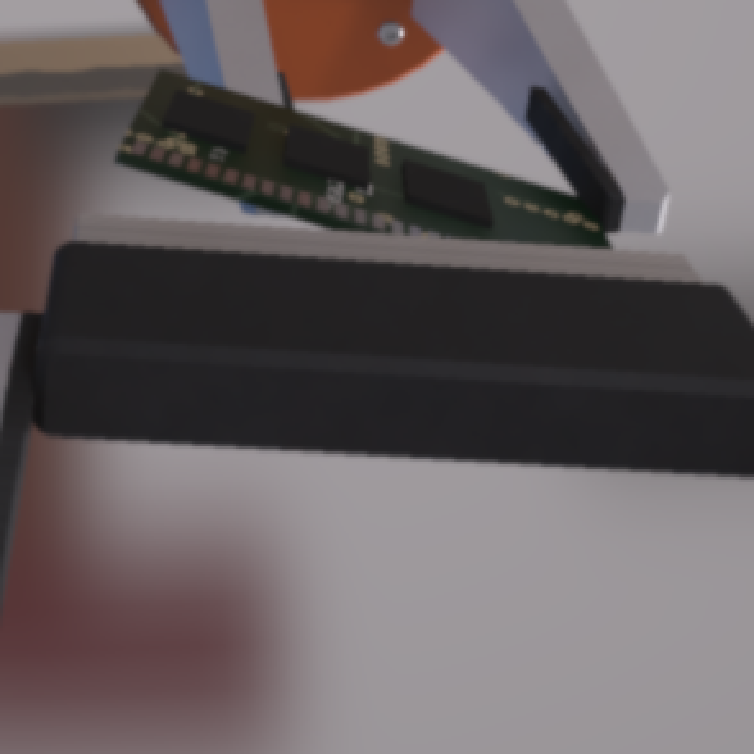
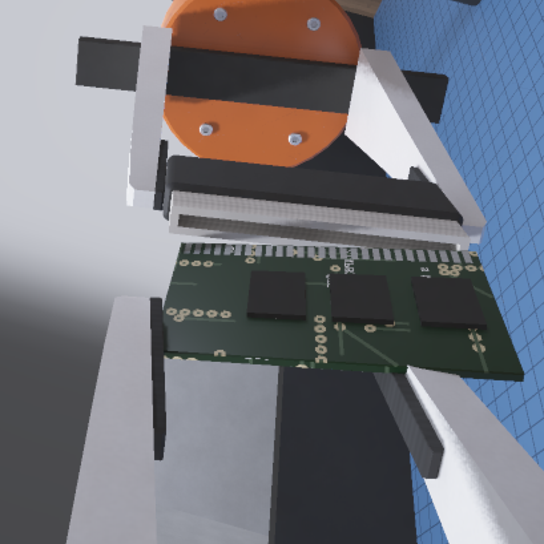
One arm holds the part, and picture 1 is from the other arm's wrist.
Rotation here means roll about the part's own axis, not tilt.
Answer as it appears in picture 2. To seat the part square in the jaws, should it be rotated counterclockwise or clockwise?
Clockwise
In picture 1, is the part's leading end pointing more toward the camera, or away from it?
Toward
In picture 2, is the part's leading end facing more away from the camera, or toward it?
Away
